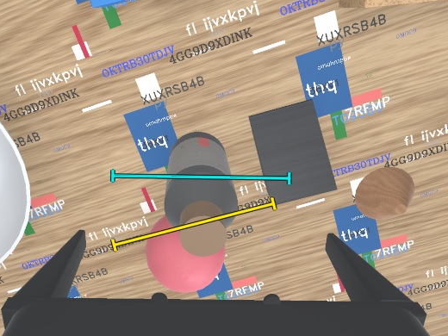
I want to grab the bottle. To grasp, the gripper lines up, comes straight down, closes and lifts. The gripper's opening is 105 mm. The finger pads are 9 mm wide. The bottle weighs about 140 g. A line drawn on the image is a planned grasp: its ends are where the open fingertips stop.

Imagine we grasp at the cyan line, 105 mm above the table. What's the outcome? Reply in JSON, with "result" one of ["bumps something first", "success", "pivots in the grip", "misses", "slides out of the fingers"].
{"result": "misses"}
